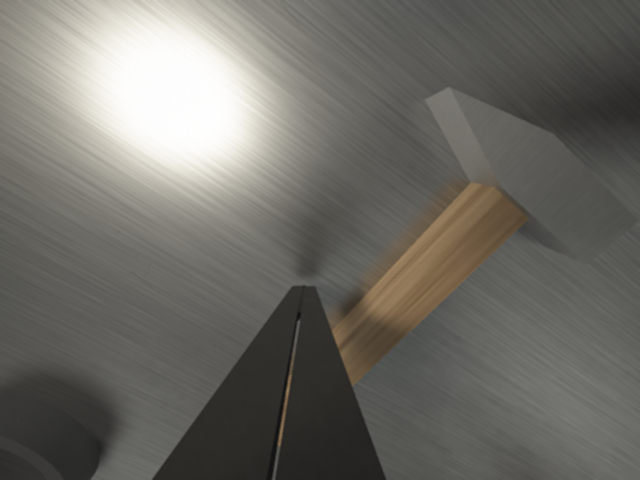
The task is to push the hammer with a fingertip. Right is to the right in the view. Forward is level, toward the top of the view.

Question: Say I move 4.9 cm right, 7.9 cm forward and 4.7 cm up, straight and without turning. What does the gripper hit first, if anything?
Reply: Nothing

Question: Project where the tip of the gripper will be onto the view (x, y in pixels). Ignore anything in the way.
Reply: (469, 111)
